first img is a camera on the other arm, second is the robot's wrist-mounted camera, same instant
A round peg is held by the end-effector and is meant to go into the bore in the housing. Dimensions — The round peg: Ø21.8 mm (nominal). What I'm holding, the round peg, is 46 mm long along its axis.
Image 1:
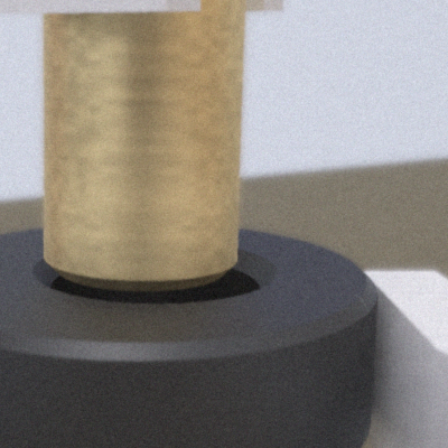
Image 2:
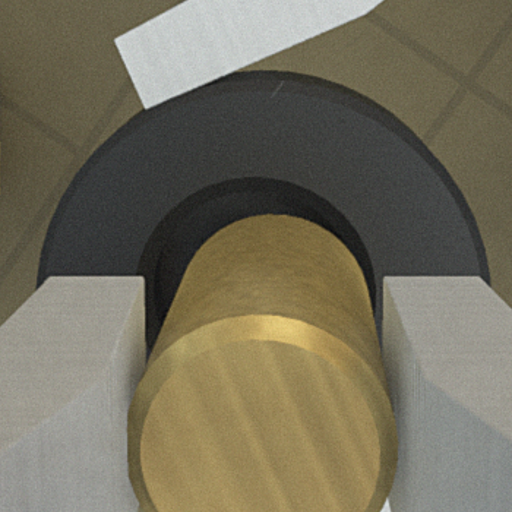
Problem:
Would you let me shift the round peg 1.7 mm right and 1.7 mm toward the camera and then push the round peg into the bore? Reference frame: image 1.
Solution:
Not yet. That move goes the wrong way. Move the round peg 1.7 mm right and 1.7 mm away from the camera. Then slide it straight in.

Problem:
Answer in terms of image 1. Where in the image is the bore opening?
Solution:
(154,267)

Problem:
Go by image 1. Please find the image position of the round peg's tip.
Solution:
(140,268)

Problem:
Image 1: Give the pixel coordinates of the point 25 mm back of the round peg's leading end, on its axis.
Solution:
(143,44)

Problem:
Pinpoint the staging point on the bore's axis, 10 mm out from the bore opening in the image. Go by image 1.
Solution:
(155,182)

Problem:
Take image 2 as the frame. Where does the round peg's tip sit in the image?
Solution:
(273,304)

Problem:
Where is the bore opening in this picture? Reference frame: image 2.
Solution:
(254,296)

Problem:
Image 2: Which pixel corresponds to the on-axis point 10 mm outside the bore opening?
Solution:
(252,320)

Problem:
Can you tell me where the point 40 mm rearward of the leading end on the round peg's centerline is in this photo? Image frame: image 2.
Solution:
(262,429)

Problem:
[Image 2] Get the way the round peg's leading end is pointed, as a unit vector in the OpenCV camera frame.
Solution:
[0.05, -0.16, 0.99]

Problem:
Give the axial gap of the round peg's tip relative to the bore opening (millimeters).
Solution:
0.3 mm

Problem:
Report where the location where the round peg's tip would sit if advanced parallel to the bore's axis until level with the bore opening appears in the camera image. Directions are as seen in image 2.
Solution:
(273,303)

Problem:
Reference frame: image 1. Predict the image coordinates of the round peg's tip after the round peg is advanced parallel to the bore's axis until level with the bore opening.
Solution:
(140,271)
